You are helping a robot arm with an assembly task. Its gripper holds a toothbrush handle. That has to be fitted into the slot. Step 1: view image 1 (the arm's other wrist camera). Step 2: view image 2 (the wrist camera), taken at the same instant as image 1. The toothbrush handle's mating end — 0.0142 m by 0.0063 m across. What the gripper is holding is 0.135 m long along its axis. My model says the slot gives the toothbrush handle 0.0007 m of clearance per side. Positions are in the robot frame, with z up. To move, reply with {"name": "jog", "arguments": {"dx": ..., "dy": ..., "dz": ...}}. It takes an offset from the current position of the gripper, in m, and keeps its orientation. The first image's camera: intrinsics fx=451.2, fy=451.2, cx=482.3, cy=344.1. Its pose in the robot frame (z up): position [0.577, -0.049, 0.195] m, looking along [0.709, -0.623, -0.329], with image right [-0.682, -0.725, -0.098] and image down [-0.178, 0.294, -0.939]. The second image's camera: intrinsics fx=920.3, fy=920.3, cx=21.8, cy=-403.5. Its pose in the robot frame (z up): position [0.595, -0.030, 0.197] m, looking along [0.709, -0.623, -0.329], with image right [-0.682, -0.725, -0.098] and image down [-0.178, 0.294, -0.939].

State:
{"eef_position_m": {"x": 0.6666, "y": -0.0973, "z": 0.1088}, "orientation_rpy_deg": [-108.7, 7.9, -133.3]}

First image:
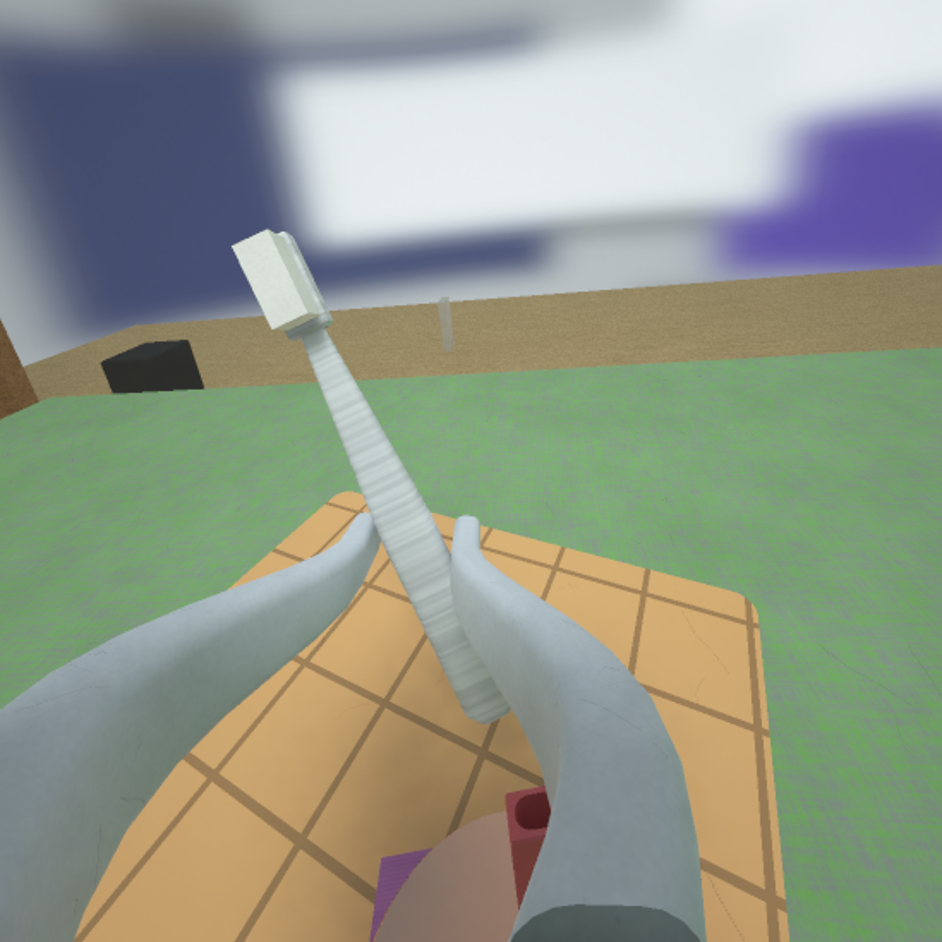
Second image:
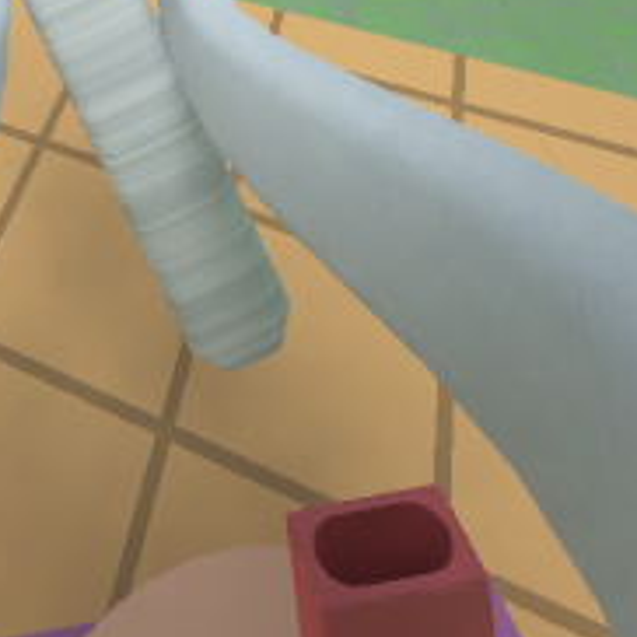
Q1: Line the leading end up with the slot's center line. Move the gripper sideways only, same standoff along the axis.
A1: {"name": "jog", "arguments": {"dx": -0.0158, "dy": 0.0005, "dz": 0.0043}}
